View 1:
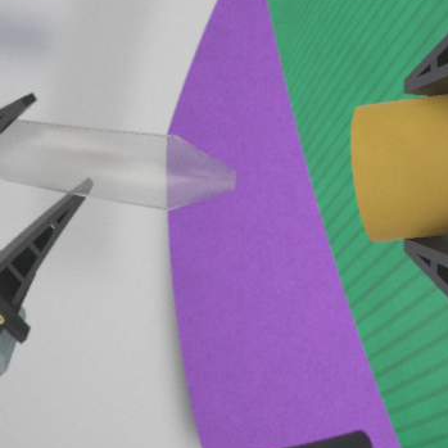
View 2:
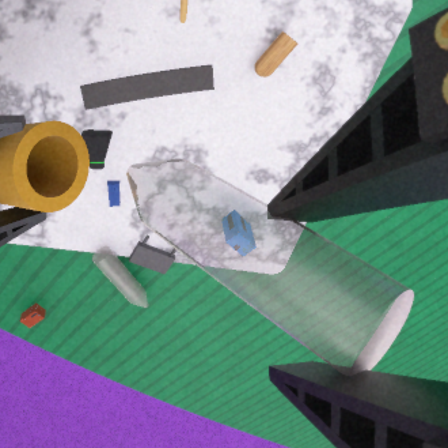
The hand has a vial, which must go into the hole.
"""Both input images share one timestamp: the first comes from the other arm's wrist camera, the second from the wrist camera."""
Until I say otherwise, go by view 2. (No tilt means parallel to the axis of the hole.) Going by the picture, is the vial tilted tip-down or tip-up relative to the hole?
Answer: tip-up

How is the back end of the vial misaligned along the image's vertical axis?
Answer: Tilted down

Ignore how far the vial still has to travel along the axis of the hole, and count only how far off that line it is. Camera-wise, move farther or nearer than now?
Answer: Nearer

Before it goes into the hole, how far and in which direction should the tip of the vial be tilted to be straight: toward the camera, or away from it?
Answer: 6° toward the camera
